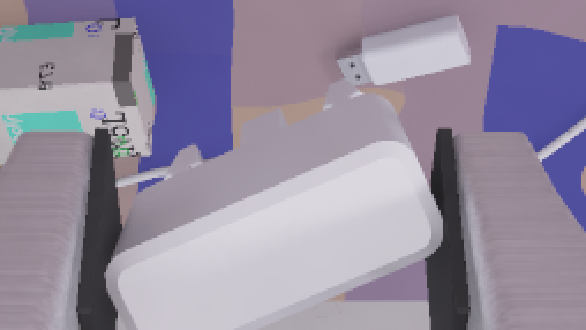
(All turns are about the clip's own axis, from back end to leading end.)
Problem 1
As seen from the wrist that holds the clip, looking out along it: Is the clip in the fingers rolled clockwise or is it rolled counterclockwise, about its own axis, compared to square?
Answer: counterclockwise
